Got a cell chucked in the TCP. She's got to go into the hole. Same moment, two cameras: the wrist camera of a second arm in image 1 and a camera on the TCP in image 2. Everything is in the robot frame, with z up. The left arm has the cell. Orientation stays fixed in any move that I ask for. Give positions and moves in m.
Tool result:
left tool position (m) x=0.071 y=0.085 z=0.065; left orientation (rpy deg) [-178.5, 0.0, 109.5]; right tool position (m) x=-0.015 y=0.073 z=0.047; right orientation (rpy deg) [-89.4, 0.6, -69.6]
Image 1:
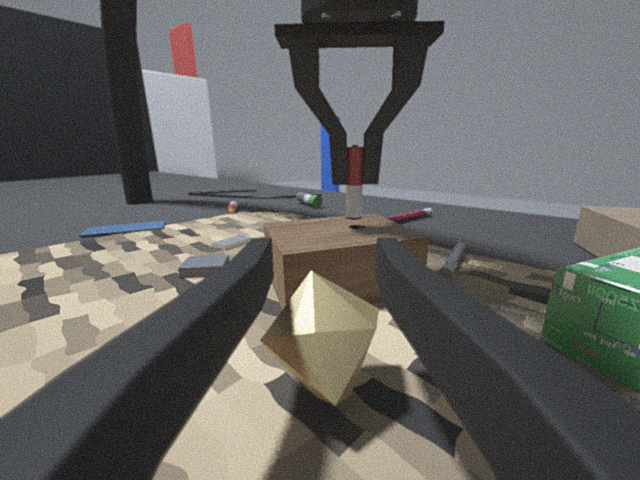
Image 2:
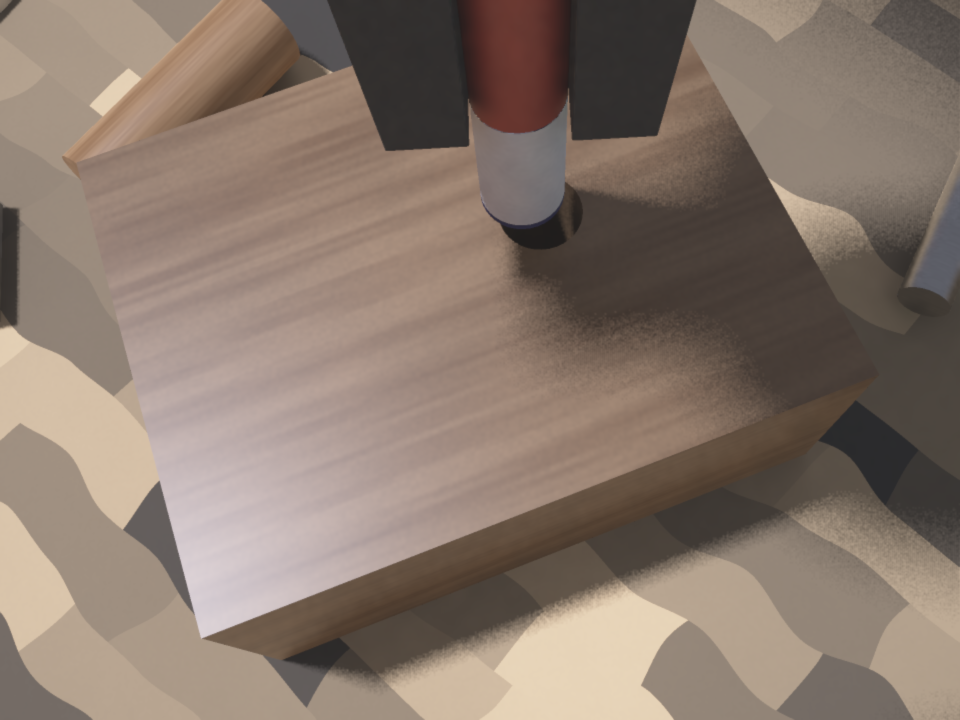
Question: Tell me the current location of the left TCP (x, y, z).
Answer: x=0.071 y=0.085 z=0.065
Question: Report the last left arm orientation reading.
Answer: [-178.5, 0.0, 109.5]
